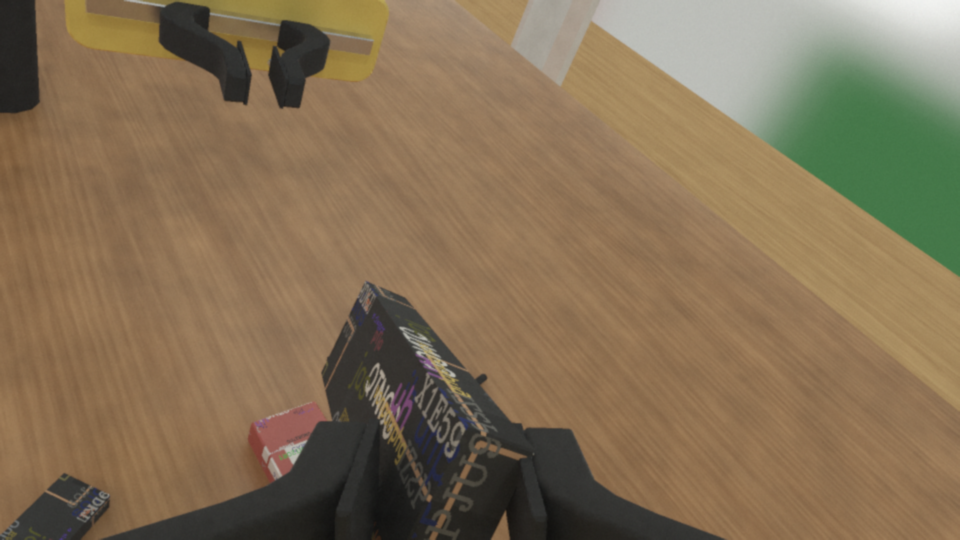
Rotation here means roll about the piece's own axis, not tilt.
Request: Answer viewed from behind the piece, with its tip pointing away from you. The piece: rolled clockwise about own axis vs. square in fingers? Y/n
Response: yes

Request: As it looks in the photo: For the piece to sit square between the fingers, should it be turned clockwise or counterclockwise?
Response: counterclockwise

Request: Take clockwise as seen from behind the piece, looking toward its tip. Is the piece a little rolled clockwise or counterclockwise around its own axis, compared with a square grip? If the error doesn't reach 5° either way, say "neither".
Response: clockwise
